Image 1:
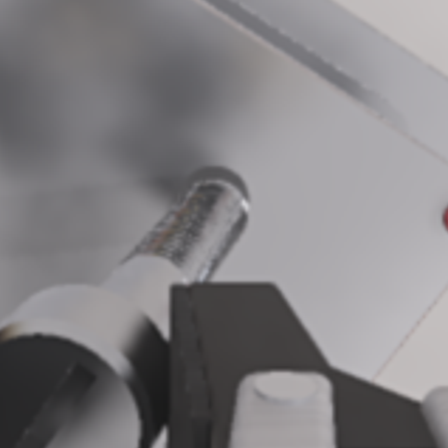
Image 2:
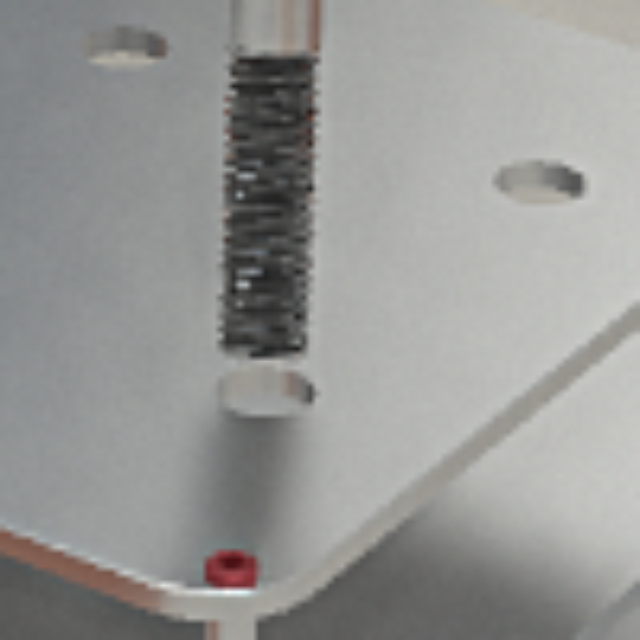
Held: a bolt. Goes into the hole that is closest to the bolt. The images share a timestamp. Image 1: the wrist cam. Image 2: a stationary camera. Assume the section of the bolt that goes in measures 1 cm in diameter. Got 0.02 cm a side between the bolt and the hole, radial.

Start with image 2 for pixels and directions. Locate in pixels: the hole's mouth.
x=265, y=390

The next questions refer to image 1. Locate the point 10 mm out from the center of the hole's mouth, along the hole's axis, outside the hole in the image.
x=219, y=223

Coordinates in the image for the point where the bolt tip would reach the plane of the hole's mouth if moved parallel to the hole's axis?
x=212, y=202

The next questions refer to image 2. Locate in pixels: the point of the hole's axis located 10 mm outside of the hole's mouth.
x=268, y=307

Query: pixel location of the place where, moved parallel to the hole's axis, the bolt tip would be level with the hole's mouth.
x=262, y=390

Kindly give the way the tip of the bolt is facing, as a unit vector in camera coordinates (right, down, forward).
[-0.03, 0.98, 0.20]

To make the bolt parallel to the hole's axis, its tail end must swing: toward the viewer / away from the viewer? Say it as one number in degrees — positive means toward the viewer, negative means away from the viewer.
+19.1

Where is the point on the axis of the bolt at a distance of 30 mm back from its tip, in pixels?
x=273, y=65

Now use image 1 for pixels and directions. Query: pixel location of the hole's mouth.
x=213, y=200

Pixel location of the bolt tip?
x=215, y=212

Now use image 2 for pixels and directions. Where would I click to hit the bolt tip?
x=263, y=353

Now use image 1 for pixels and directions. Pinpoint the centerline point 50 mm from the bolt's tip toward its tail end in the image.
x=98, y=358
